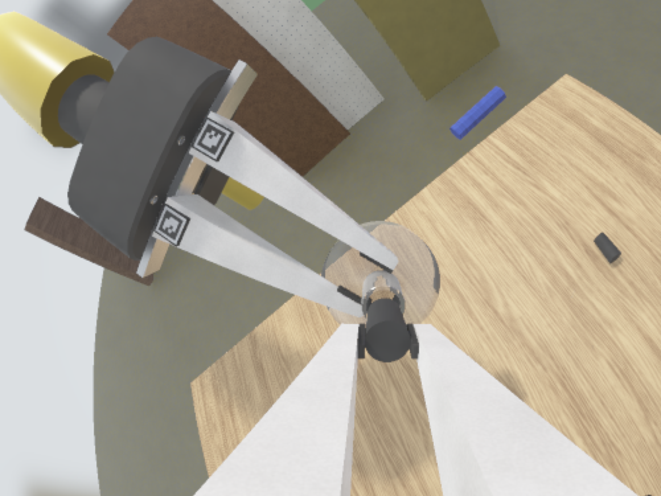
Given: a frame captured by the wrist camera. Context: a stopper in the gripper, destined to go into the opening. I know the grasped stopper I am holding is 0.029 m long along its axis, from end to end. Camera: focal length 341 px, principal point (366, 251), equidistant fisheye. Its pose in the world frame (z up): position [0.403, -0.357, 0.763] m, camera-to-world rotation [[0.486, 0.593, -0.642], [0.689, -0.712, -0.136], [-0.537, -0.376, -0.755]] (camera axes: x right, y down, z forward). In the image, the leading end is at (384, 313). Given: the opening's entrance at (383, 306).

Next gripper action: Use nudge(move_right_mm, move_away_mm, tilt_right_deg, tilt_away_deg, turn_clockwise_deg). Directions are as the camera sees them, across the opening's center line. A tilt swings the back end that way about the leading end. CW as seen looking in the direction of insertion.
nudge(0.0, 0.0, 0, 0, 0)
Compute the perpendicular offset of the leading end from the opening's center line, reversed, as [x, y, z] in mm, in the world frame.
[0.0, 0.0, 0.0]
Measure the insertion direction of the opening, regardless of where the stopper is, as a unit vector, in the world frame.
[-0.73, 0.00, -0.68]
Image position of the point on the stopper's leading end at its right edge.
(400, 311)
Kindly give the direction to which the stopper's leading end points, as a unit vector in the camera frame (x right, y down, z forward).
[0.01, -0.18, 0.98]
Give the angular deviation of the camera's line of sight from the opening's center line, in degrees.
20°
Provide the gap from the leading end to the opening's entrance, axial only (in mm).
9.3 mm
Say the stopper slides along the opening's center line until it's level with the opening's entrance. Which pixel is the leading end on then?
(383, 306)
